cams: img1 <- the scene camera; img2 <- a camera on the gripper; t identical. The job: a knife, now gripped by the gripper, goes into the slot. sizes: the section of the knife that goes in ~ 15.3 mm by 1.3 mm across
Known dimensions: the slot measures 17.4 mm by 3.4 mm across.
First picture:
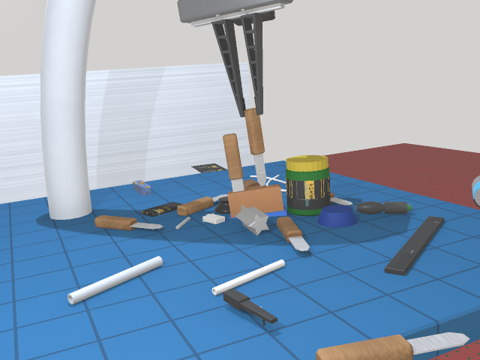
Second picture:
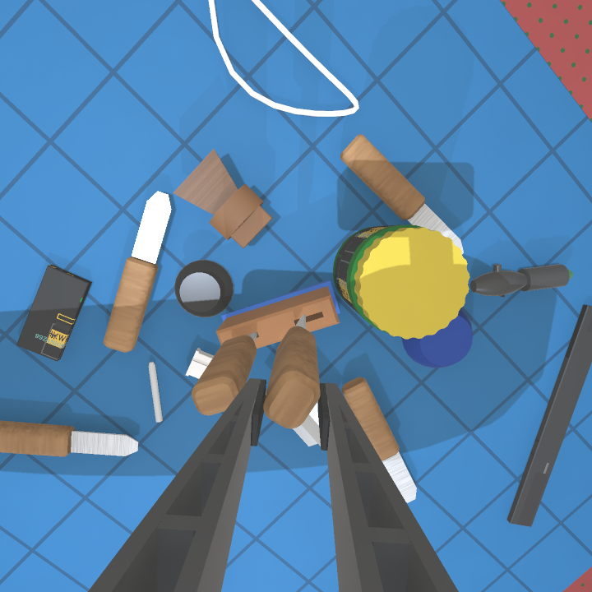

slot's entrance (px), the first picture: [267, 186]

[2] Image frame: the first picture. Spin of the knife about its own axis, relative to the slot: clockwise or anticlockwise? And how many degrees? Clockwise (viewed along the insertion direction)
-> anticlockwise, 40°
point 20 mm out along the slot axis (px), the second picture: [309, 328]

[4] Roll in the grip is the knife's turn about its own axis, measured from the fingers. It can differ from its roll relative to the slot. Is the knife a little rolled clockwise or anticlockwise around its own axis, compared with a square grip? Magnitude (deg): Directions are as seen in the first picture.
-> clockwise, 29°
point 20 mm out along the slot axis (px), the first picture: [265, 172]
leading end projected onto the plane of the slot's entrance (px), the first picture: [263, 187]
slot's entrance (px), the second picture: [308, 318]

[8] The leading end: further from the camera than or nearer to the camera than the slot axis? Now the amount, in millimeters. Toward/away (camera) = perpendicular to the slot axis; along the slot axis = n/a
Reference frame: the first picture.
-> further, 0.3 mm

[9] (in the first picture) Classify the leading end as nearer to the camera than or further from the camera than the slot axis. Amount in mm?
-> further, 0.3 mm

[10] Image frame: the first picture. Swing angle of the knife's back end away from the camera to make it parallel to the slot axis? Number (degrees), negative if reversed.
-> -1
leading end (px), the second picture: [298, 322]
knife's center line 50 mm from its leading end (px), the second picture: [295, 349]
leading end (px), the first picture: [262, 185]
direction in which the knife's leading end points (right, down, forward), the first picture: [0.16, 0.97, 0.18]
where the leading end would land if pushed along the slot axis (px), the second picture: [298, 321]
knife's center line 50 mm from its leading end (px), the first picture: [257, 149]

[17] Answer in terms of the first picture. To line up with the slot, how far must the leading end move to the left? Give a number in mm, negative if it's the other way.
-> -6.4

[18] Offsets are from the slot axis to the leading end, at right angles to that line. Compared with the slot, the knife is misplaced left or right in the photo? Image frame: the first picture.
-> Left
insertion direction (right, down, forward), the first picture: [0.16, 0.97, 0.21]
